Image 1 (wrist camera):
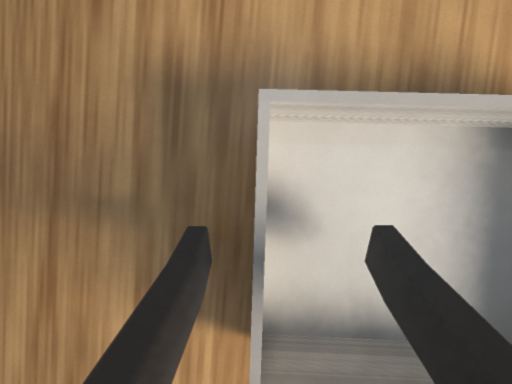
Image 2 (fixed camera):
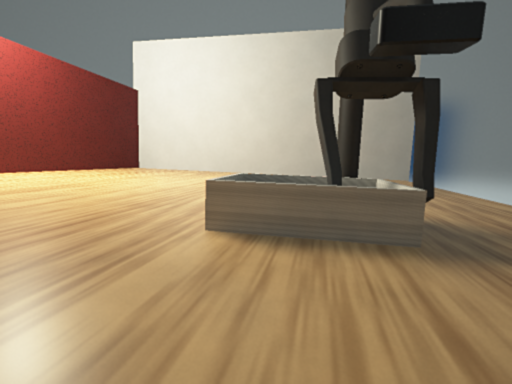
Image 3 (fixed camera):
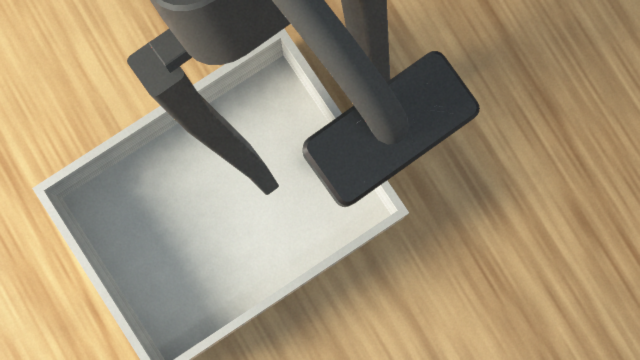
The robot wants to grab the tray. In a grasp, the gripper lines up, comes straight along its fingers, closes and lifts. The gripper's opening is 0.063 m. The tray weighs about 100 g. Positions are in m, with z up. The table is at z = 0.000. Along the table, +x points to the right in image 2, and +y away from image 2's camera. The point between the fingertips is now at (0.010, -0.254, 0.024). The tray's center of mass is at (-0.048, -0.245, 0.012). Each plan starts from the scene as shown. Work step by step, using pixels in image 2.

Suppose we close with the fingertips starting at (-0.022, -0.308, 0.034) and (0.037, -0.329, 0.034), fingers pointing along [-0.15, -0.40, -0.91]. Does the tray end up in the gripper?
Open fingertips: (366, 192) and (485, 200)
Their height above the table: 0.034 m
Way in: a finger hits the tray at (366, 187).
Answer: No.

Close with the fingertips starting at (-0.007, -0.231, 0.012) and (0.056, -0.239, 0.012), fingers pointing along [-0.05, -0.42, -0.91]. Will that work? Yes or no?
Open fingertips: (348, 206) and (421, 210)
Their height above the table: 0.012 m
Way in: clear.
The fingers overlap it by 0.032 m from their tips.
Width at the pads: 0.004 m
Once gripped, the pads press on it head-on.
Weight: about 100 g
Center of mass: (306, 207)
The pads can hold that.
Answer: Yes

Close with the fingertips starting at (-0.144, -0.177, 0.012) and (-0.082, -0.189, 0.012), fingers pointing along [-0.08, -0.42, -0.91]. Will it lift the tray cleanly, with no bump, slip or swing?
Open fingertips: (210, 194) and (266, 198)
Their height above the table: 0.012 m
Way in: a finger hits the tray at (275, 174).
Answer: No.

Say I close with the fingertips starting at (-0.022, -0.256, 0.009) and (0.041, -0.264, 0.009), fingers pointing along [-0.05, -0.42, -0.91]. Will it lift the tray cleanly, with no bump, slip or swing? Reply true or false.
Open fingertips: (340, 214) and (420, 219)
Their height above the table: 0.009 m
Way in: clear.
The fingers overlap it by 0.035 m from their tips.
Width at the pads: 0.004 m
Once gripped, the pads press on it head-on.
Weight: about 100 g
Center of mass: (306, 207)
The pads can hold that.
Answer: true

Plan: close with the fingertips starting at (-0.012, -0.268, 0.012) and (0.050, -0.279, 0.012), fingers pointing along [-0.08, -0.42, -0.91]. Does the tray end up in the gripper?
Open fingertips: (357, 214) and (445, 220)
Their height above the table: 0.012 m
Way in: clear.
The fingers overlap it by 0.032 m from their tips.
Width at the pads: 0.003 m
Once gripped, the pads press on it head-on.
Weight: about 100 g
Center of mass: (306, 207)
The pads can hold that.
Answer: Yes

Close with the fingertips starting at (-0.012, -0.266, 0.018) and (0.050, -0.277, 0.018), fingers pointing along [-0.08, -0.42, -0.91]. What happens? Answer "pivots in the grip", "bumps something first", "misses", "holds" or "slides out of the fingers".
Open fingertips: (356, 206) and (443, 212)
Their height above the table: 0.018 m
Way in: clear.
The fingers overlap it by 0.025 m from their tips.
Width at the pads: 0.003 m
Once gripped, the pads press on it head-on.
Weight: about 100 g
Center of mass: (306, 207)
The pads can hold that.
Answer: holds

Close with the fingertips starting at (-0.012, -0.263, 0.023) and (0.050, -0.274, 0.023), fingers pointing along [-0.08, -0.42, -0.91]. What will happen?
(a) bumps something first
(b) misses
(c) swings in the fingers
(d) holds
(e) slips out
Open fingertips: (356, 200) and (442, 205)
Their height above the table: 0.023 m
Way in: clear.
The fingers overlap it by 0.019 m from their tips.
Width at the pads: 0.003 m
Once gripped, the pads press on it head-on.
Weight: about 100 g
Center of mass: (306, 207)
The pads can hold that.
Answer: d

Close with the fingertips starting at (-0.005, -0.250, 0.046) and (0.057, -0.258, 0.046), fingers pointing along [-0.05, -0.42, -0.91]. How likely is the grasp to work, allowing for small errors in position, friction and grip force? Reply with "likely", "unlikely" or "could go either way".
Open fingertips: (360, 171) and (440, 174)
Their height above the table: 0.046 m
Way in: clear.
Between the pads: nothing. They close 0.005 m short of it.
Answer: unlikely
